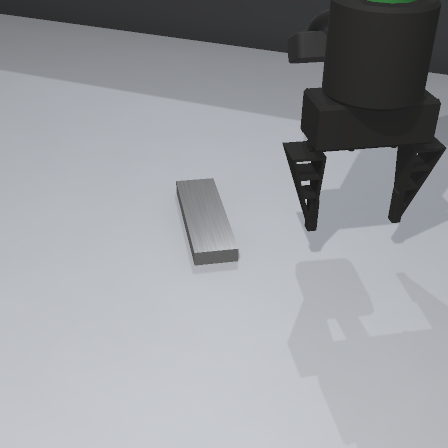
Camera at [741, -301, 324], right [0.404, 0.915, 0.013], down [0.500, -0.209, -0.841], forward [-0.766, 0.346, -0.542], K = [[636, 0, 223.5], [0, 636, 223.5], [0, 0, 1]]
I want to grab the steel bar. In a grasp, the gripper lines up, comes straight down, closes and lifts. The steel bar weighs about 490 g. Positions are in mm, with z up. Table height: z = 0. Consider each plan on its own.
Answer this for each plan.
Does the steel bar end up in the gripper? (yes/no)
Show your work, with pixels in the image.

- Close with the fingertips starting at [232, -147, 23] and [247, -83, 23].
Open fingertips: [152, 188] and [220, 182]
Their height above the table: 23 mm
Way in: clear.
Between the pads: nothing. They close 10 mm short of it.
Answer: no

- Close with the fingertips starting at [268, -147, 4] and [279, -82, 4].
Open fingertips: [165, 224] and [234, 215]
Their height above the table: 4 mm
Way in: clear.
The fingers overlap it by 10 mm from their tips.
Width at the pads: 38 mm
Once gripped, the pads press on it head-on.
Weight: about 490 g
Center of mass: [204, 218], 2 mm horizontally from the middle of where it's gripped
The pads can hold that.
Answer: yes

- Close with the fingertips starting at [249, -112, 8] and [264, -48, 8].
Open fingertips: [192, 202] and [259, 196]
Their height above the table: 8 mm
Way in: a finger hits the steel bar at [185, 201].
Answer: no

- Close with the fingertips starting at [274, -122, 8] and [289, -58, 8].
Open fingertips: [193, 217] and [262, 211]
Their height above the table: 8 mm
Way in: a finger hits the steel bar at [185, 216].
Answer: no

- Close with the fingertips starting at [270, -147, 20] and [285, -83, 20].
Open fingertips: [165, 210] and [236, 203]
Their height above the table: 20 mm
Way in: clear.
Between the pads: nothing. They close 6 mm short of it.
Answer: no
